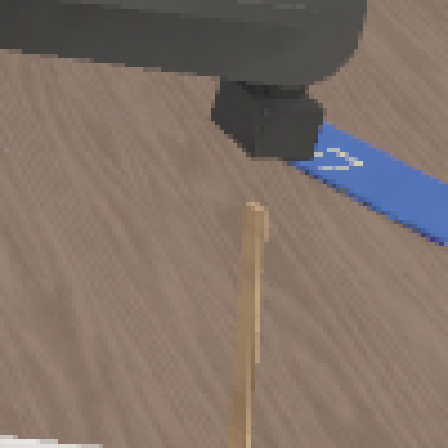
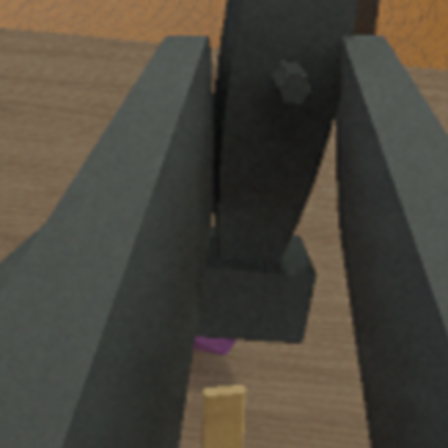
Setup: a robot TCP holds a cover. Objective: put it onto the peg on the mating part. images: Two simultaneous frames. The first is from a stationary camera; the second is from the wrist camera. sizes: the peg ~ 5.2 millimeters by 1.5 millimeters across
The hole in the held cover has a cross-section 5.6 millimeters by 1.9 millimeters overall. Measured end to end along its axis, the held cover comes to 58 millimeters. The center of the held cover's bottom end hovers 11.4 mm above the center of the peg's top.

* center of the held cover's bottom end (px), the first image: [259, 139]
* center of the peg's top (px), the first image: [256, 206]
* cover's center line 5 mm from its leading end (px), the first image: [267, 111]
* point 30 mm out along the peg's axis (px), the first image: [270, 24]
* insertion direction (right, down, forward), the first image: [-0.02, 0.97, 0.26]
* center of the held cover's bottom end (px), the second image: [233, 317]
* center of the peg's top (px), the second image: [224, 390]
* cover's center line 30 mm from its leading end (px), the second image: [277, 73]
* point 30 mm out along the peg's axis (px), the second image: [232, 175]
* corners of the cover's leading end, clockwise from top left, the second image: [167, 290], [287, 299], [304, 346], [174, 337]
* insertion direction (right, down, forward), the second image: [-0.05, 0.90, 0.44]
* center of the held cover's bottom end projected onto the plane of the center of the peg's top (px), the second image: [230, 394]
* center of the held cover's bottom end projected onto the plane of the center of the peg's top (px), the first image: [254, 208]
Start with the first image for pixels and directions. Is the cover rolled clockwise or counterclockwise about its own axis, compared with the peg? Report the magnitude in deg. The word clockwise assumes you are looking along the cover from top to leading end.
clockwise, 2 degrees
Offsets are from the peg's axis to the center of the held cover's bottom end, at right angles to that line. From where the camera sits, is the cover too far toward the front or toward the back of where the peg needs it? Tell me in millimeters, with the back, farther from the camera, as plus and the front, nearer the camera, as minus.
-1 mm
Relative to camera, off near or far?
Near
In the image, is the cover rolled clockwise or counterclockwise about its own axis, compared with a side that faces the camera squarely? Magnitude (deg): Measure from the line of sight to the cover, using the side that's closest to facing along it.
counterclockwise, 35 degrees
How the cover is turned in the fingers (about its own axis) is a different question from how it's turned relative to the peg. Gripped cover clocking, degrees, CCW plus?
+9°
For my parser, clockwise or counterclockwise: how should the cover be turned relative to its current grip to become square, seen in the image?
clockwise
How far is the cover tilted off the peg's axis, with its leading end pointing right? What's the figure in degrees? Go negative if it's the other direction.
-10
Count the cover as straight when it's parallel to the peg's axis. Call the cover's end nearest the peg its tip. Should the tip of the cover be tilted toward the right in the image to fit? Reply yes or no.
yes
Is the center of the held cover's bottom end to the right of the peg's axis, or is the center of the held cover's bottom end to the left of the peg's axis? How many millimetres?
0 mm
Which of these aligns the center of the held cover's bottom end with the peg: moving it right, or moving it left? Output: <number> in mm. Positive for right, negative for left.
0
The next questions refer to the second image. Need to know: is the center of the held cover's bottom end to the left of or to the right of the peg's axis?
right
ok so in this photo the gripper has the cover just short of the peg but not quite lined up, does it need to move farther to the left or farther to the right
farther to the left
